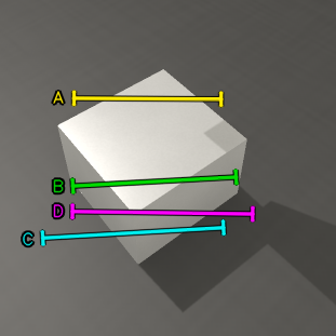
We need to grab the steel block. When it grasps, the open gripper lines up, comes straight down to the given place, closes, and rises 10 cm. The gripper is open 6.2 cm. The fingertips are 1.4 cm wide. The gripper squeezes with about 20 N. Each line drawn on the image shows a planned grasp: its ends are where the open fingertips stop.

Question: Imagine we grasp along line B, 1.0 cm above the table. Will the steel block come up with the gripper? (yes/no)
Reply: no
